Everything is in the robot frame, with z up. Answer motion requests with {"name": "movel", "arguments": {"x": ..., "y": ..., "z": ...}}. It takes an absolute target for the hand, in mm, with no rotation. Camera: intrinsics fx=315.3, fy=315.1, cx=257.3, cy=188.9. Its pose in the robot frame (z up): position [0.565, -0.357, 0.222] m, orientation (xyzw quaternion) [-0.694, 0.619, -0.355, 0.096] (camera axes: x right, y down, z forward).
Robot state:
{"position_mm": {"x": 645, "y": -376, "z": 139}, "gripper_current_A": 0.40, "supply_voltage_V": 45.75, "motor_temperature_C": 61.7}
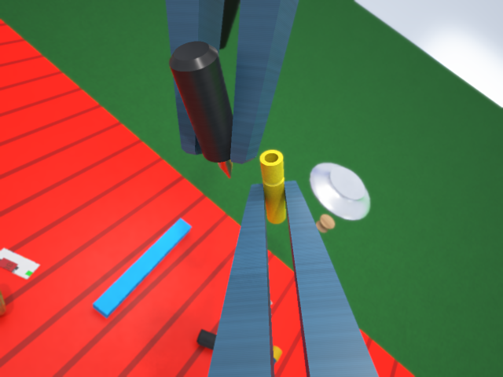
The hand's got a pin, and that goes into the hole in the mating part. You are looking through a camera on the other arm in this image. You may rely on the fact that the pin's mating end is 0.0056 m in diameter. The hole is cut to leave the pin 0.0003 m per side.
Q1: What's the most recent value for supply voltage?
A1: 45.75 V

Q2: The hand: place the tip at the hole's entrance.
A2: {"name": "movel", "arguments": {"x": 657, "y": -393, "z": 145}}
